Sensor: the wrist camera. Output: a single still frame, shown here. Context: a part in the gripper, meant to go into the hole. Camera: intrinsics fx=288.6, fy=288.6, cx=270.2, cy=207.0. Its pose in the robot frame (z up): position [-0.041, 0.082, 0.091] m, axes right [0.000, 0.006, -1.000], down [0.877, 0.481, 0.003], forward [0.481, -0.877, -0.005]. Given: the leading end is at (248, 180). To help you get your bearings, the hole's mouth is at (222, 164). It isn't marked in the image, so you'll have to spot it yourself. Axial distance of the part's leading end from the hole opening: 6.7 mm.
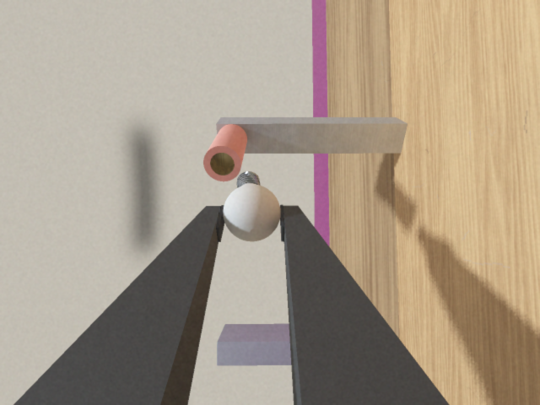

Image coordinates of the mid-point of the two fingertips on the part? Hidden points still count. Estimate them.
(252, 211)

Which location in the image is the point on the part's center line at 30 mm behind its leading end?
(252, 217)

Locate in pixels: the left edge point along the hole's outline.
(210, 160)

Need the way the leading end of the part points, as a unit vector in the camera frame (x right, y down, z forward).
[-0.13, -0.60, 0.79]

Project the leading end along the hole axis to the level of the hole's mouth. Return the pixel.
(248, 175)

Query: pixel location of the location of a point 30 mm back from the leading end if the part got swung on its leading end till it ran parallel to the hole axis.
(243, 208)

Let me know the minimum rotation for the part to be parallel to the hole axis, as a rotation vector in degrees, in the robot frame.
[7, 0, 9]

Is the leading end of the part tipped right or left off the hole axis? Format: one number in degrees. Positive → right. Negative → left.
-9.4

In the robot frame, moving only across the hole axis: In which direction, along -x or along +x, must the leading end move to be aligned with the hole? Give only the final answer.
-x

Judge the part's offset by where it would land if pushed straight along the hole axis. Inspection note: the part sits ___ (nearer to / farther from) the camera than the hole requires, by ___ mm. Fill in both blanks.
Farther from, 2.1 mm

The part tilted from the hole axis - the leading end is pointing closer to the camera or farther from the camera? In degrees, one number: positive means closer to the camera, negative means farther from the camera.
6.1

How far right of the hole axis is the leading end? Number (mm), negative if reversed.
15.0

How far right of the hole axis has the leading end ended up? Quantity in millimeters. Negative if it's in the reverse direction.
15.0

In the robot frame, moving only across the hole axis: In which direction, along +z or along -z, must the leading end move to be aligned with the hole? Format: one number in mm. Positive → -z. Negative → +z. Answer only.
-13.7

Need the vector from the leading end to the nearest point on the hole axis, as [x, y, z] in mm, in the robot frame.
[-6.5, 0.0, 13.7]

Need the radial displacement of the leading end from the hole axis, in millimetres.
15.2 mm
